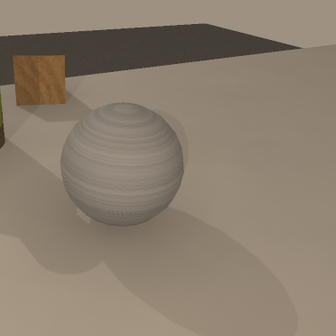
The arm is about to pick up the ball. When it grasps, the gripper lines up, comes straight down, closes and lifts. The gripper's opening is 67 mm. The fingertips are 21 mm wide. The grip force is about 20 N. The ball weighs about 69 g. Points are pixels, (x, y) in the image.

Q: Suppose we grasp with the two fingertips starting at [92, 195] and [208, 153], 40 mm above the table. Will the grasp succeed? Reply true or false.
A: false
